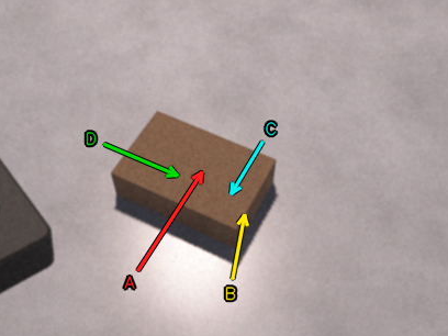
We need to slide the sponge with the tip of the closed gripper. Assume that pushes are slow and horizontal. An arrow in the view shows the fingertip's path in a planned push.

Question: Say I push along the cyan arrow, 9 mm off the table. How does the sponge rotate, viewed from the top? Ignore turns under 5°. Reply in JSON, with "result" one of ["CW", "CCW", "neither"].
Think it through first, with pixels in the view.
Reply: The push goes from [262, 142] to [231, 193].
In the view, it goes mostly down.
The center of mass is at [194, 177].
The push's line passes right of the center of mass.
Pushing down, right of the center of mass, turns it clockwise.
Answer: {"result": "CW"}
